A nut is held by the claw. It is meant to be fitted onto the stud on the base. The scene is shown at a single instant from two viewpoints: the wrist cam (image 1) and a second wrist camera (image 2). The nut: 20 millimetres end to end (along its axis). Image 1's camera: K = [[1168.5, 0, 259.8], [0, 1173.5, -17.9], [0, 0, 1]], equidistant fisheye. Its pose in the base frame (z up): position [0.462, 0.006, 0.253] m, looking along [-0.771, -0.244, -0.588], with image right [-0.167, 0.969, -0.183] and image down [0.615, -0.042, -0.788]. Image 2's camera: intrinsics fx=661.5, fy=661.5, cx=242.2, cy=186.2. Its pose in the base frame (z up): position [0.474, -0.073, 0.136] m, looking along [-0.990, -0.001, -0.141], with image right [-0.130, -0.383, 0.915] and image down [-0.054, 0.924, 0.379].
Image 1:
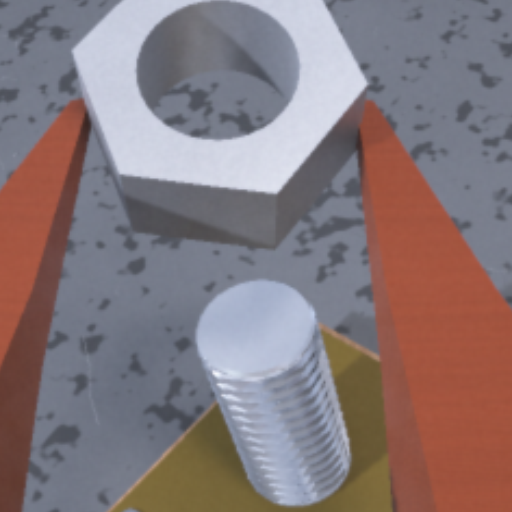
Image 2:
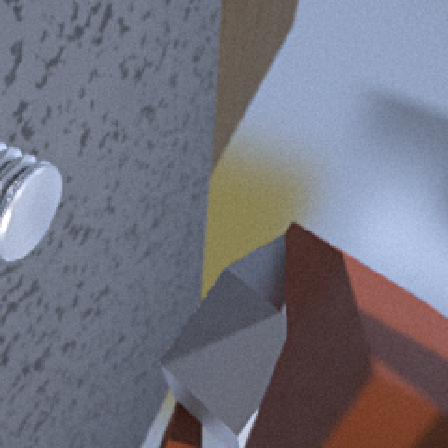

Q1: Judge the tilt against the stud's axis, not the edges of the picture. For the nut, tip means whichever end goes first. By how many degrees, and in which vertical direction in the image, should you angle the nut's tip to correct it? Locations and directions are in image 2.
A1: 15° down
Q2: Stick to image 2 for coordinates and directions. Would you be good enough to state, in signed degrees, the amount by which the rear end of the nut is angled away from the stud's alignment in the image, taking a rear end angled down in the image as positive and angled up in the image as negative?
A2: +15°
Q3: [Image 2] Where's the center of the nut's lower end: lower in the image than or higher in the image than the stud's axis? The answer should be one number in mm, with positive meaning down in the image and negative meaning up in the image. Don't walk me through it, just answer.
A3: +2.4
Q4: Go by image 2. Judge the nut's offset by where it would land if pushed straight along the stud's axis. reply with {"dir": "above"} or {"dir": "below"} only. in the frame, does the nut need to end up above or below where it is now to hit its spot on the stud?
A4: {"dir": "above"}
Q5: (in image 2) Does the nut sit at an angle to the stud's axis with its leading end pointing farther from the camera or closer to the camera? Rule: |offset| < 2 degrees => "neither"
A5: Farther
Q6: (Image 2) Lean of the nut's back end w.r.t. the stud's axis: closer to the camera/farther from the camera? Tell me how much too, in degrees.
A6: 13 degrees closer
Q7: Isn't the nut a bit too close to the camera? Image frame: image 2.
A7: No
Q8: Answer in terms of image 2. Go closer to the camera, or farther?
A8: Closer.
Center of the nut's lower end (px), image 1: (221, 133)
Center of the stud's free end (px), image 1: (254, 325)
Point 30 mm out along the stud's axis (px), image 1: (222, 222)
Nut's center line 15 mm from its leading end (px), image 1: (219, 86)
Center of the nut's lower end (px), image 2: (230, 313)
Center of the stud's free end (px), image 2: (34, 214)
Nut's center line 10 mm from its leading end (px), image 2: (265, 343)
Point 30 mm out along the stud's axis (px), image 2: (156, 268)
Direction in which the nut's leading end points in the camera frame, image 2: [-0.74, -0.55, 0.39]
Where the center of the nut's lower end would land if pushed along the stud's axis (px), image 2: (35, 227)
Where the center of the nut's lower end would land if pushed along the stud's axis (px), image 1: (273, 310)
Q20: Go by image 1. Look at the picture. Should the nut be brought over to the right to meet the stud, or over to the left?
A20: left
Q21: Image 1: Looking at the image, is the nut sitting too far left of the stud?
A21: No
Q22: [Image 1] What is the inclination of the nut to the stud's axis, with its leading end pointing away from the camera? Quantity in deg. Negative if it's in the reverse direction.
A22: +19
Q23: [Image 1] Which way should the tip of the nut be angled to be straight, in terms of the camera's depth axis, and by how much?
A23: Toward the camera, 19°
